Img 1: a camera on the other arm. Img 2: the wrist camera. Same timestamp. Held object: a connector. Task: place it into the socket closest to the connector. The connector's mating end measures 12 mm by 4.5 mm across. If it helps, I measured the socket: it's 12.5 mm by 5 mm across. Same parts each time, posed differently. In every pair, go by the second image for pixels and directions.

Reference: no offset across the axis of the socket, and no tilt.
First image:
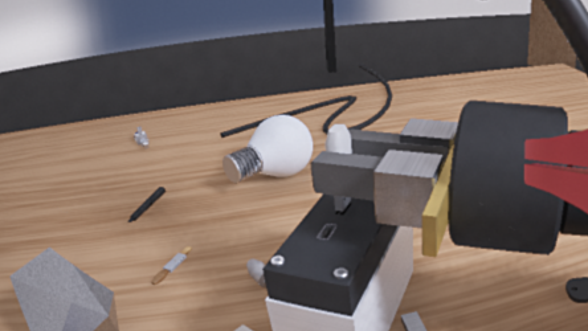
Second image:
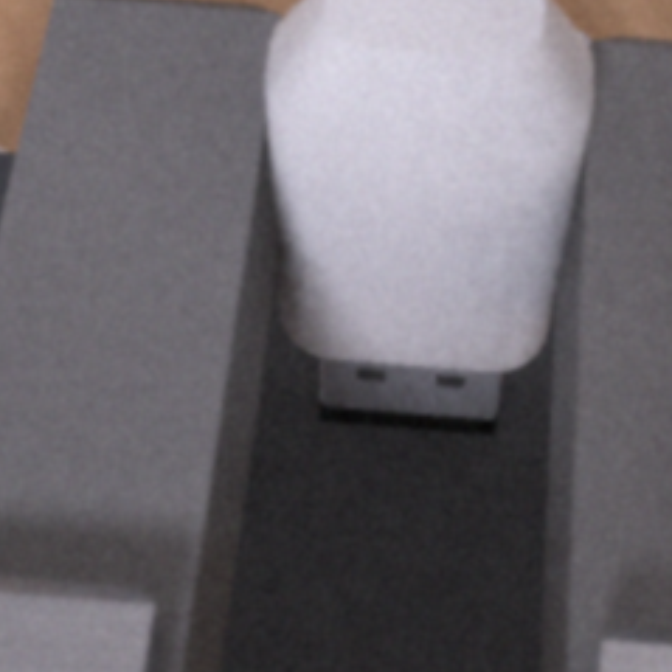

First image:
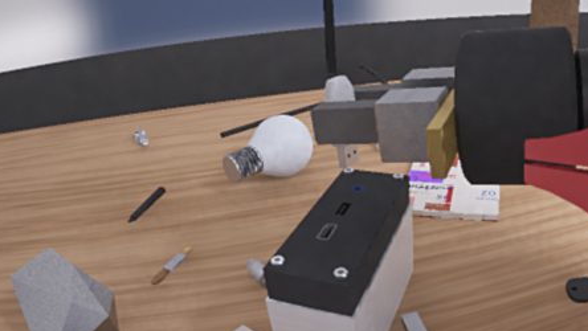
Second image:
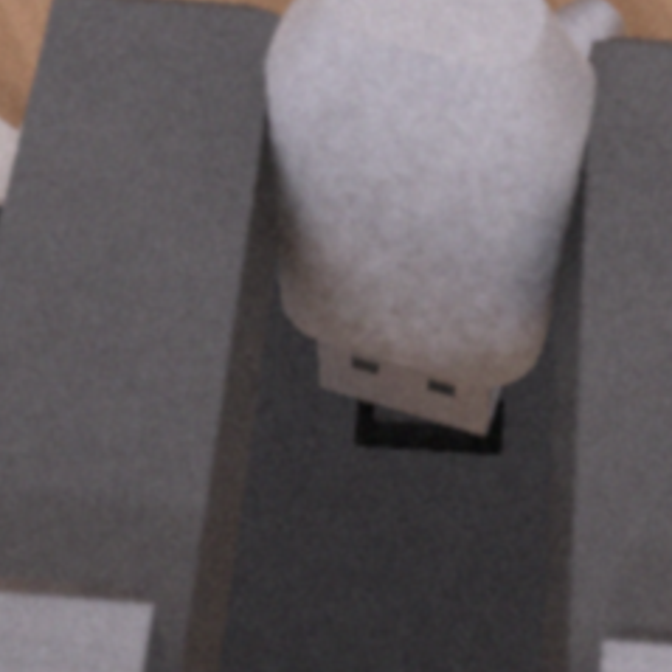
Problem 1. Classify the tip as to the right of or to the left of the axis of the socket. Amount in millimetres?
1.2 mm left
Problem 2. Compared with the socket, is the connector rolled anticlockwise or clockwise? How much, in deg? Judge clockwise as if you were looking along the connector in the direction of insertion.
13° clockwise
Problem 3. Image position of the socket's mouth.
x=429, y=422
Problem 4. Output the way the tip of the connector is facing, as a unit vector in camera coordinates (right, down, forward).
[-0.06, 0.55, 0.83]

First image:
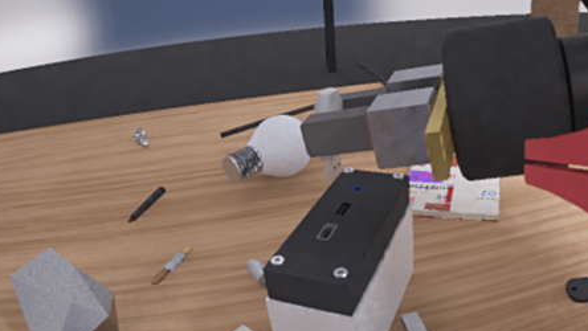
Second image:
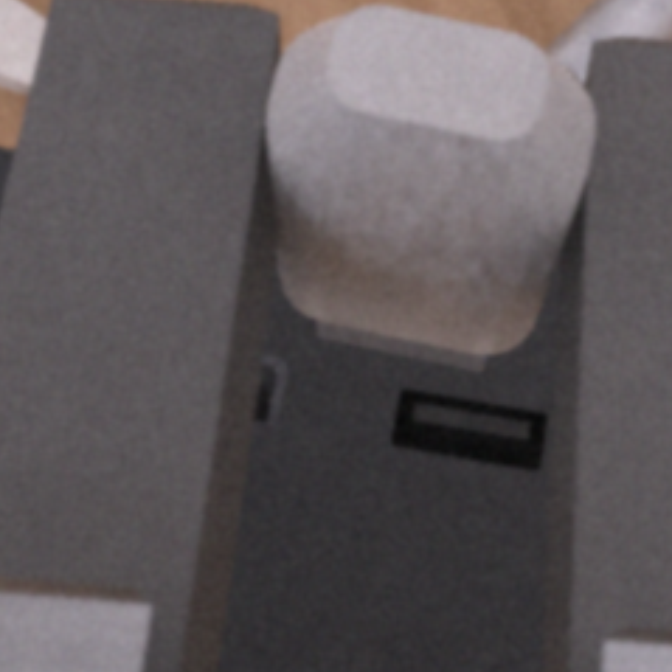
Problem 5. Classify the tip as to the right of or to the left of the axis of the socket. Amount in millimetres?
5.1 mm left
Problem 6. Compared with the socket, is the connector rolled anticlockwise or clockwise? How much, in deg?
2° clockwise
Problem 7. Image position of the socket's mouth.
x=469, y=429
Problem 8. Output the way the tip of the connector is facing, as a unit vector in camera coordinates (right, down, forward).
[-0.08, 0.39, 0.92]
